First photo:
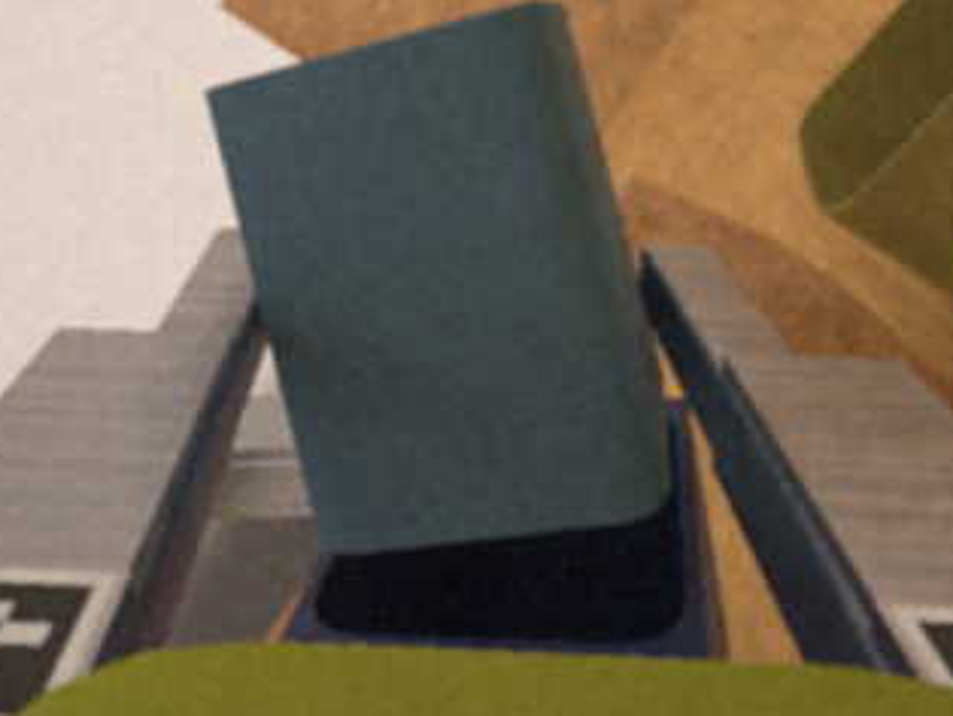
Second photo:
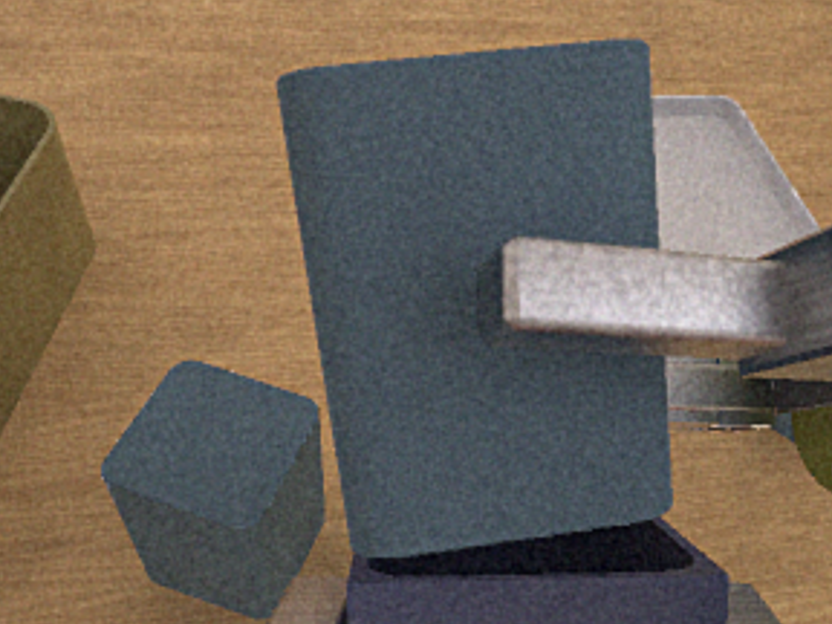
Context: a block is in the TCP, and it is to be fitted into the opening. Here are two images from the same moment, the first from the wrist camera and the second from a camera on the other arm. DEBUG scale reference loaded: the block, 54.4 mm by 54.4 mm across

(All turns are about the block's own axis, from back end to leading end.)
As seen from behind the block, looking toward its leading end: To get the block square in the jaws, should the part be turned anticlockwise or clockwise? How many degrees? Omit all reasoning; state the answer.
14° anticlockwise

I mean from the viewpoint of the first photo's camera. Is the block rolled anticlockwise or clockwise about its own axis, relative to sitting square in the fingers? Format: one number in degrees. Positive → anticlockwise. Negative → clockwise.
-14

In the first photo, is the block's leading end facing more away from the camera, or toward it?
away

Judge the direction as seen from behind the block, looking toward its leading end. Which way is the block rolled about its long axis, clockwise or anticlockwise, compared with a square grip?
clockwise

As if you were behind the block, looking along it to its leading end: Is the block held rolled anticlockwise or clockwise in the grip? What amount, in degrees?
14° clockwise
